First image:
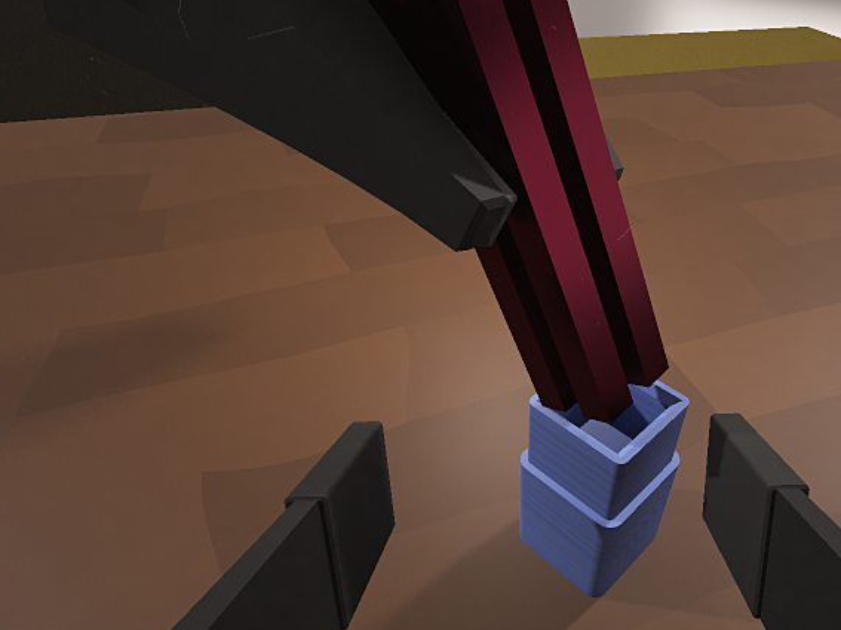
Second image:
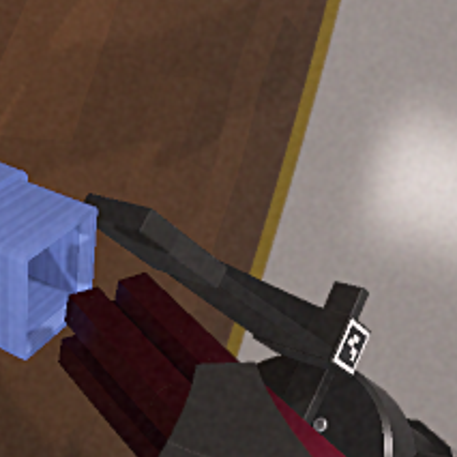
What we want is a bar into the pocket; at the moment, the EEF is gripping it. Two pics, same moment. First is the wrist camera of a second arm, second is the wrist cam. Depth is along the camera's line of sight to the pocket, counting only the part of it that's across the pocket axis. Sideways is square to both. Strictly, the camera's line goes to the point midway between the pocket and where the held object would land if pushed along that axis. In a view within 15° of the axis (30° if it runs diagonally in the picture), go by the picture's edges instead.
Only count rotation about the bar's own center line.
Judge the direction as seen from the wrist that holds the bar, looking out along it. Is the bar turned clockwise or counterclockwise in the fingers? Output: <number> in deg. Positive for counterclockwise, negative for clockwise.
-8
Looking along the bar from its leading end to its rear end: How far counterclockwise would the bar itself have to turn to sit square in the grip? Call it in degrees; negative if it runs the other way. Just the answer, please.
-8
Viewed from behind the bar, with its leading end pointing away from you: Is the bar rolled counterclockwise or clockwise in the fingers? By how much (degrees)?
Clockwise, 8°
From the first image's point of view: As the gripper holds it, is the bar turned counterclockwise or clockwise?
Clockwise
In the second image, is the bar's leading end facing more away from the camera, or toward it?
Away
